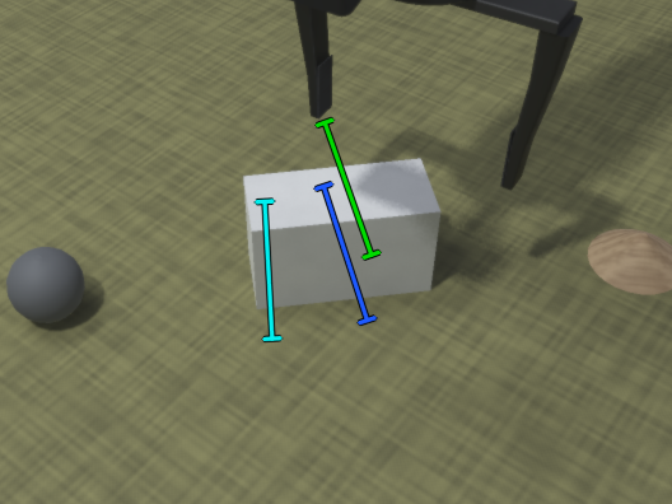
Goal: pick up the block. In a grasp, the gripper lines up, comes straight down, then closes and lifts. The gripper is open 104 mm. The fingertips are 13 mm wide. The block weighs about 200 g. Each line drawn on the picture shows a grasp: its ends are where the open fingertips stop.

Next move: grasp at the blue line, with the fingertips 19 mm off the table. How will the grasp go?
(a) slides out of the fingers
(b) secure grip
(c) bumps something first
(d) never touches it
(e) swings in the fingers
b
